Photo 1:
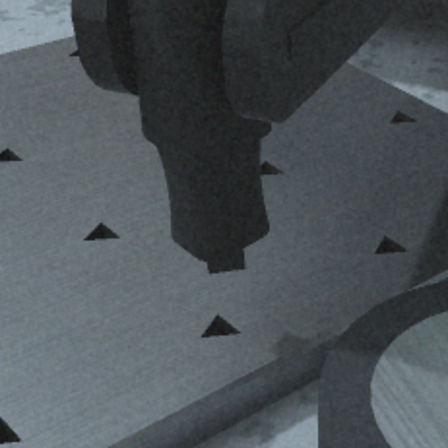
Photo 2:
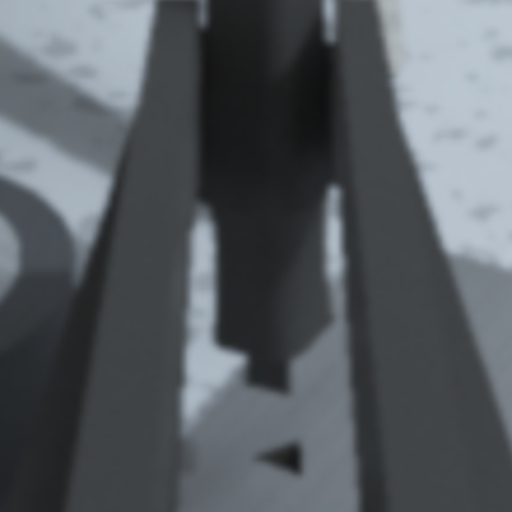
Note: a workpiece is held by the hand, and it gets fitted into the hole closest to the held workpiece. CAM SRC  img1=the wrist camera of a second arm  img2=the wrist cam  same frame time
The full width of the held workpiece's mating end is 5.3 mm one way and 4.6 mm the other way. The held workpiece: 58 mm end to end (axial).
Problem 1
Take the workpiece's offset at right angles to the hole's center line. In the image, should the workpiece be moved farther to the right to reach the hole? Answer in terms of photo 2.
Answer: Yes

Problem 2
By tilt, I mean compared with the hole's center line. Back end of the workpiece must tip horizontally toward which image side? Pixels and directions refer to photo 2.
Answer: Right

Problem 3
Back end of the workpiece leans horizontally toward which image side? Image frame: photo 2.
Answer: Left

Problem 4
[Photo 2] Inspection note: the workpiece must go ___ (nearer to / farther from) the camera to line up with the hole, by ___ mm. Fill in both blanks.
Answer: Farther from, 2.0 mm

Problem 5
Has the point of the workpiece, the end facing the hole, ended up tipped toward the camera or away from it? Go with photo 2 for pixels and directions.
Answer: Toward the camera
